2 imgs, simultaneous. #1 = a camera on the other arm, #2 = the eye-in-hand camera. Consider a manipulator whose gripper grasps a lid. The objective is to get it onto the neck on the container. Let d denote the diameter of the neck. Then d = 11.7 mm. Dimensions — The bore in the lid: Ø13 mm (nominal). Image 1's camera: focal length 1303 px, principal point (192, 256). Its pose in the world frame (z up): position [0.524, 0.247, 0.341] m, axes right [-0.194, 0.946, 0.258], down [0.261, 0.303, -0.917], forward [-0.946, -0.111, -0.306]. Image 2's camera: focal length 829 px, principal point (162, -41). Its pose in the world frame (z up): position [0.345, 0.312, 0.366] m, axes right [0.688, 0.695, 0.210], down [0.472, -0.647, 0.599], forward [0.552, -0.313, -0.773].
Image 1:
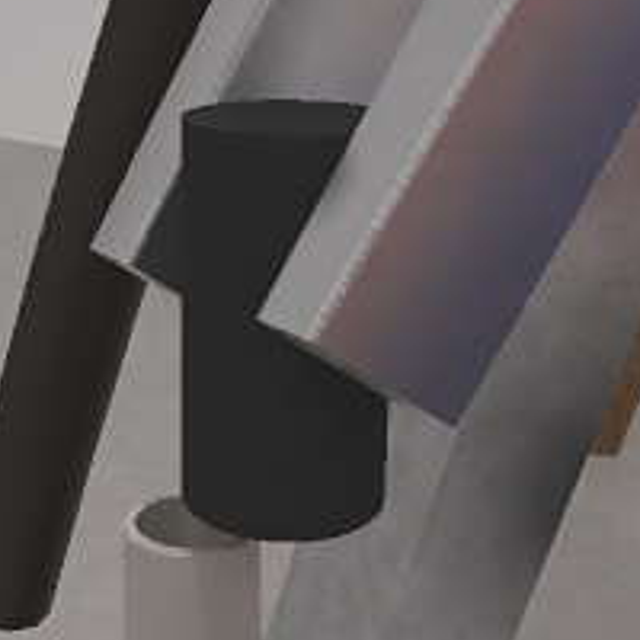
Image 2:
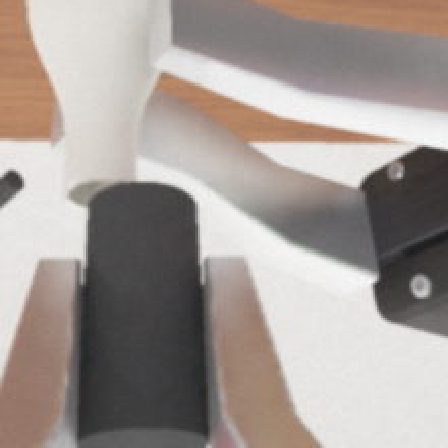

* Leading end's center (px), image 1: (282, 496)
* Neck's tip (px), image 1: (191, 520)
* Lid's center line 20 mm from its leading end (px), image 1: (287, 259)
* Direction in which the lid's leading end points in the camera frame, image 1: [0.00, 0.96, 0.27]
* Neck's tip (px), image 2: (99, 195)
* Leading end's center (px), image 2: (142, 205)
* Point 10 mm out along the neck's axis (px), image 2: (97, 259)
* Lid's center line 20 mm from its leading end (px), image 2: (142, 348)
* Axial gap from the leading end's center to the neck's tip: 3.7 mm
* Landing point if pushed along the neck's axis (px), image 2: (142, 182)
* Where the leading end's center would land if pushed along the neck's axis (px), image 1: (281, 537)
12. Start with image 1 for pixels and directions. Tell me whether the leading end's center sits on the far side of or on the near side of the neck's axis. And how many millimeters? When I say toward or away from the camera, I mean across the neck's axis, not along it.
2.8 mm to the near side
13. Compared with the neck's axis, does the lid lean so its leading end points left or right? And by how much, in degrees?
0°
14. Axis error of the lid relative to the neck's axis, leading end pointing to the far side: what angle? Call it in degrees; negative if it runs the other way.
0
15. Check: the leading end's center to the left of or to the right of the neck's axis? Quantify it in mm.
7.4 mm right
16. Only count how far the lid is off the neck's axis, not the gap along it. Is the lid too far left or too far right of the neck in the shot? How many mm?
Right, 7.4 mm
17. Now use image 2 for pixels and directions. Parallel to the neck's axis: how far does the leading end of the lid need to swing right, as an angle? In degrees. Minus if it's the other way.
0
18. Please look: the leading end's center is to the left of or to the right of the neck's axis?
Right
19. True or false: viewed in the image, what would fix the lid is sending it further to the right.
False
